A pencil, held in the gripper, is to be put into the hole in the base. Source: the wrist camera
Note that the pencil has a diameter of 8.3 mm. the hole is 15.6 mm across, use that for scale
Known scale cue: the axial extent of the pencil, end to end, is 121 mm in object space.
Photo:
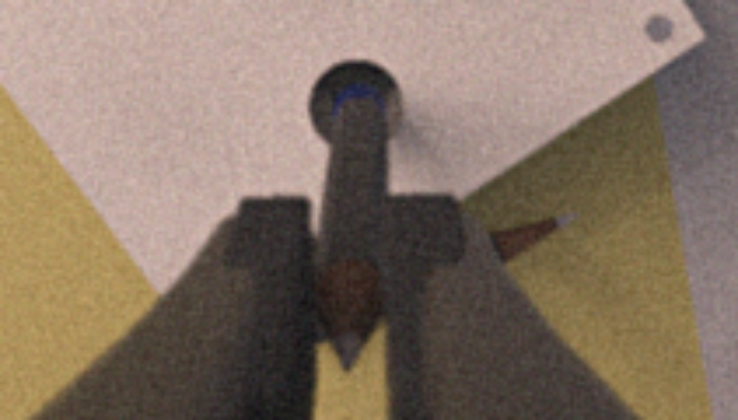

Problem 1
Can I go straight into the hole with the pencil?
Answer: Yes. It's lined up and straight, so guide it straight in.
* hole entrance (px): [356, 107]
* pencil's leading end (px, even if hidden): [360, 108]
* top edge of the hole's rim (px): [356, 58]
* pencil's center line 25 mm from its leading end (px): [359, 137]
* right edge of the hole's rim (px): [404, 107]
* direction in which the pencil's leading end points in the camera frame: [0.01, -0.21, 0.98]
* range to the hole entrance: 23.3 cm
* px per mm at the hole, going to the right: 6.2
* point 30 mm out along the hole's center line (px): [355, 143]
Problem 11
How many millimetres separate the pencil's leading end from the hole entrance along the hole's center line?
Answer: Hard to tell from nearly end-on: about 0 to 6 mm. A side view would settle it.
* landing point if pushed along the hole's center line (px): [360, 108]
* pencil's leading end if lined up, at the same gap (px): [356, 107]
